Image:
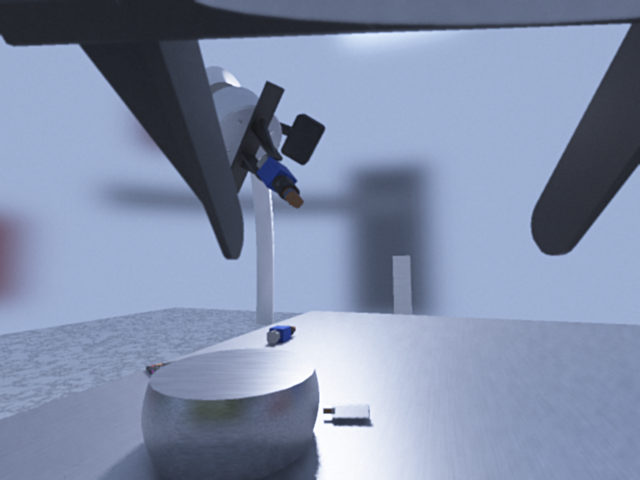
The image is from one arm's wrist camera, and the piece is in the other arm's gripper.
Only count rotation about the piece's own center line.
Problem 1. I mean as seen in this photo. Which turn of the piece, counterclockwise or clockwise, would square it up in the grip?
Counterclockwise
